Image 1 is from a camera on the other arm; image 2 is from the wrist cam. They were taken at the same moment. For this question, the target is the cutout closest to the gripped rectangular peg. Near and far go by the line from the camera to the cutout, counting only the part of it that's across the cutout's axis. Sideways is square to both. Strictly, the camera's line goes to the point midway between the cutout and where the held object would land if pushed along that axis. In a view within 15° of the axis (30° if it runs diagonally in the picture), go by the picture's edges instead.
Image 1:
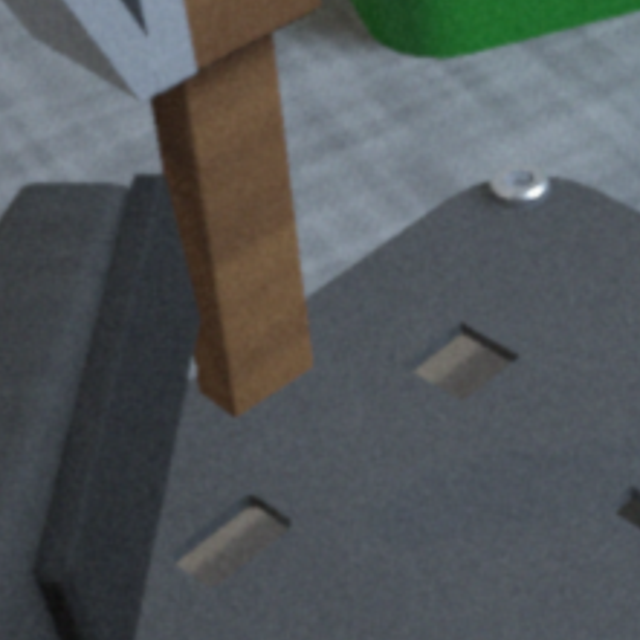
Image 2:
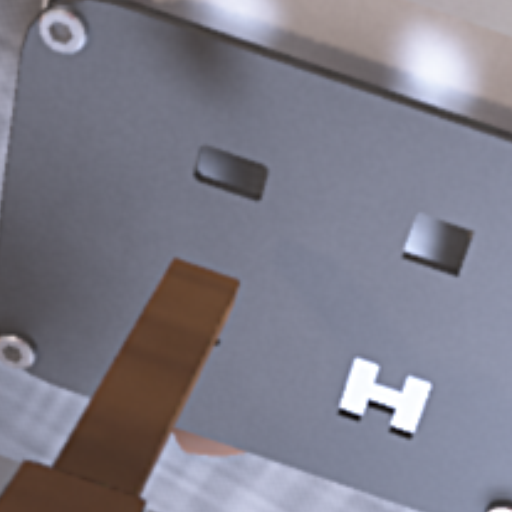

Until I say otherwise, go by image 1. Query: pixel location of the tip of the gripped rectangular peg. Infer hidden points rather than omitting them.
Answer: [257, 382]
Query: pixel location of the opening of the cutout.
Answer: [231, 539]
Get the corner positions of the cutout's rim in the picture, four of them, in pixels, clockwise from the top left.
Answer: [165, 556], [250, 491], [296, 523], [211, 590]
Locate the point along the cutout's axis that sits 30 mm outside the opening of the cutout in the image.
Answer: [169, 265]
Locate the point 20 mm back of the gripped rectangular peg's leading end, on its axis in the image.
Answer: [227, 179]
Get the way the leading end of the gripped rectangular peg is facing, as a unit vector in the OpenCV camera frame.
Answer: [-0.01, 0.80, 0.59]
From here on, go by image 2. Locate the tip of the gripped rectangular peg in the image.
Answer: [204, 280]
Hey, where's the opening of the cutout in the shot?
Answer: [230, 173]
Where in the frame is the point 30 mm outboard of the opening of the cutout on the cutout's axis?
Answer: [131, 323]
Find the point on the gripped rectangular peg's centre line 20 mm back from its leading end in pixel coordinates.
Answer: [137, 405]
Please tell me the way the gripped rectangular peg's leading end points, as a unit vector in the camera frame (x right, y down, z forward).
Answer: [0.12, -0.46, 0.88]
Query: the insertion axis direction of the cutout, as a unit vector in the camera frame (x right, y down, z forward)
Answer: [0.15, -0.44, 0.89]
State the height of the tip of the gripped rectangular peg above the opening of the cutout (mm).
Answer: 17.0
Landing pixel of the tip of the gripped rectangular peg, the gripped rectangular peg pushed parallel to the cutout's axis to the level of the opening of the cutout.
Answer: [253, 200]
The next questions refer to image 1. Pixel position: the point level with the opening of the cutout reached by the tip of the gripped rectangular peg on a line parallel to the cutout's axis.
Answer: [286, 529]
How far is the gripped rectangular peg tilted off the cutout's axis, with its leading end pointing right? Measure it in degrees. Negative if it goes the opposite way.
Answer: -2
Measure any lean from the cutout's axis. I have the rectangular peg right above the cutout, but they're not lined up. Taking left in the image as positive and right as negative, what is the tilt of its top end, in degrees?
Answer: -2°
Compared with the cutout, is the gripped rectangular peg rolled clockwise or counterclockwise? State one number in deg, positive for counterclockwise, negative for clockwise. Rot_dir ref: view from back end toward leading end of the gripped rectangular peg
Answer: -2
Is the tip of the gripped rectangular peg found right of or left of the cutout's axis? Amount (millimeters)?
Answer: 4.6 mm right
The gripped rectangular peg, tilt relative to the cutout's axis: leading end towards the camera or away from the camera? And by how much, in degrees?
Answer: 0 deg
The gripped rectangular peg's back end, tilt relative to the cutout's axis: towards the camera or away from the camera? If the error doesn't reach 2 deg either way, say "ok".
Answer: ok
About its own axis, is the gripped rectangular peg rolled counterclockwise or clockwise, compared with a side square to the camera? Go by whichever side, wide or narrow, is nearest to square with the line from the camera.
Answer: Counterclockwise
